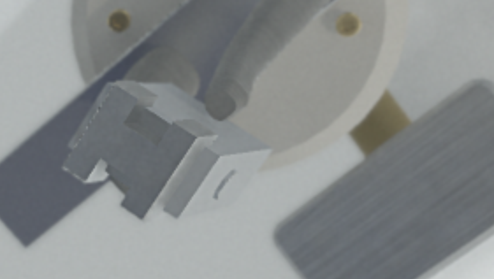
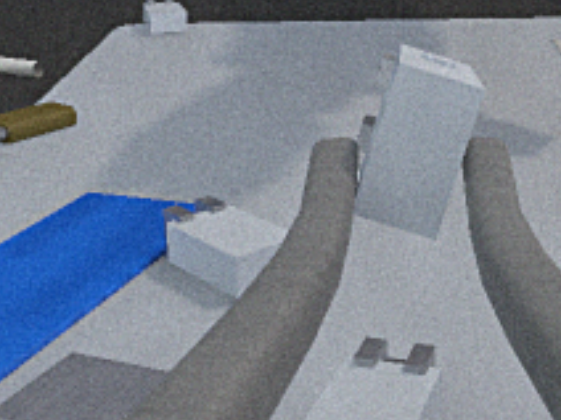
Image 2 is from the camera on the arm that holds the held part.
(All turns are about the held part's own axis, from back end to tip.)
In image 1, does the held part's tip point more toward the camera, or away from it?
Toward

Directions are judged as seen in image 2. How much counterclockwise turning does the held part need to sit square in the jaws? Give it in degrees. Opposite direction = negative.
18

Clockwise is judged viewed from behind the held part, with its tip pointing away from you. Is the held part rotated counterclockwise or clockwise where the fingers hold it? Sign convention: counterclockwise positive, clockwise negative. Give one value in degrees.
-18

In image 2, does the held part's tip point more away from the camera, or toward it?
Away
